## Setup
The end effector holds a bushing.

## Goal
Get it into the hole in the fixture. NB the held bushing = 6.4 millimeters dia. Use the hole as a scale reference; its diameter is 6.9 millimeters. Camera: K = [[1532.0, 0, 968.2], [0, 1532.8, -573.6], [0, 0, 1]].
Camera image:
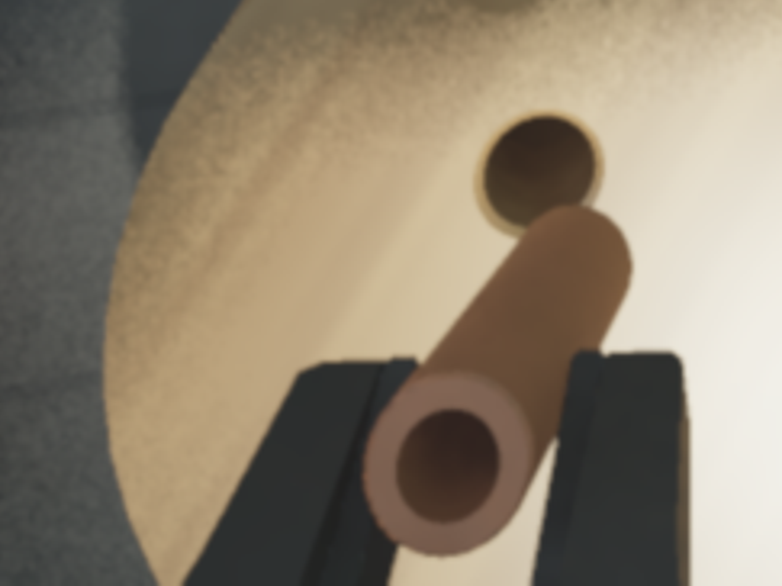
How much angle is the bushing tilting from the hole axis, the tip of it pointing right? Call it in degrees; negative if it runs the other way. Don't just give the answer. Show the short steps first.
Tip at (571, 271)
20 mm back along its center line: (464, 440)
If it were straight, that would be at (579, 504)
The difference has a component of 116.9 px left
At about 26.85 px/mm, that's 116.9 / 26.85 = 4.4 mm
Its rear end leans asin(4.4 / 20) = 13° that way, so its tip points right
So: 13

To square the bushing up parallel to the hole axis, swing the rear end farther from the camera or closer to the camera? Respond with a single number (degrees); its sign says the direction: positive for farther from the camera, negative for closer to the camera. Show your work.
Tip at (571, 271)
20 mm back along its center line: (464, 440)
If it were straight, that would be at (579, 504)
The difference has a component of 74.6 px closer to the camera
At about 26.43 px/mm, that's 74.6 / 26.43 = 2.8 mm
Its rear end leans asin(2.8 / 20) = 8° that way, so its tip points farther from the camera
So: 8

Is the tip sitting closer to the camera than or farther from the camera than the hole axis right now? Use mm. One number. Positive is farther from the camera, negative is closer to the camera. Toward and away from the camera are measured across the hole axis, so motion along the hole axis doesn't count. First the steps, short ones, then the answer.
Tip at (571, 271), hole at (539, 174)
Gap along the axis ≈ 17.7 mm
Pushed straight in, it lands at (567, 142)
Its miss has a component of 28.9 px closer to the camera
Scale that way ≈ 16.33 px/mm
Offset = 28.9 / 16.33 = 1.8 mm
So: -1.8

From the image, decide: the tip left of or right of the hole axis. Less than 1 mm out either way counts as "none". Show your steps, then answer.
Tip at (571, 271), hole at (539, 174)
Gap along the axis ≈ 17.7 mm
Pushed straight in, it lands at (567, 142)
Its miss has a component of 28.4 px right
Scale that way ≈ 16.57 px/mm
Offset = 28.4 / 16.57 = 1.7 mm
So: right

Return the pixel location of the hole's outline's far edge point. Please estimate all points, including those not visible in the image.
(540, 231)

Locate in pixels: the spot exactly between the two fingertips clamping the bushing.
(503, 378)

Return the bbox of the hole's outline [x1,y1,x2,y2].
[482, 117, 596, 232]

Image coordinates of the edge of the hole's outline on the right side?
(596, 167)

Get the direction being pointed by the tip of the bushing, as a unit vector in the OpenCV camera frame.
[-0.04, 0.21, 0.98]

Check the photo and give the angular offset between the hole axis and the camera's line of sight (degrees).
21 degrees

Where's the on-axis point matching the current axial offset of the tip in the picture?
(538, 311)
